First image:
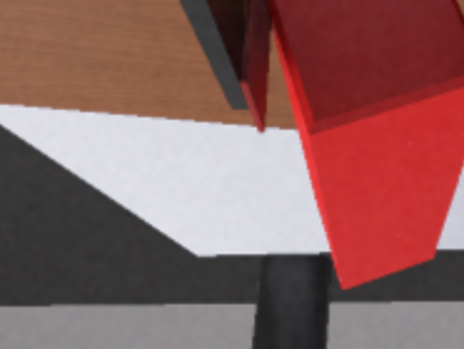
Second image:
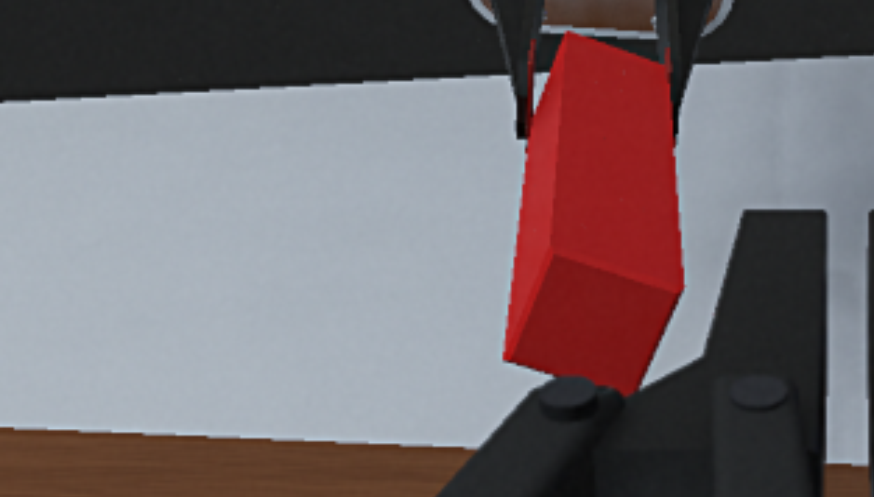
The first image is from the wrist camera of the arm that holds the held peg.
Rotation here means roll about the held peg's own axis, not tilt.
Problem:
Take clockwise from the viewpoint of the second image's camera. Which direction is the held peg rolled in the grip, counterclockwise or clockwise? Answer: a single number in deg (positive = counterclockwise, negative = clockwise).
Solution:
-18
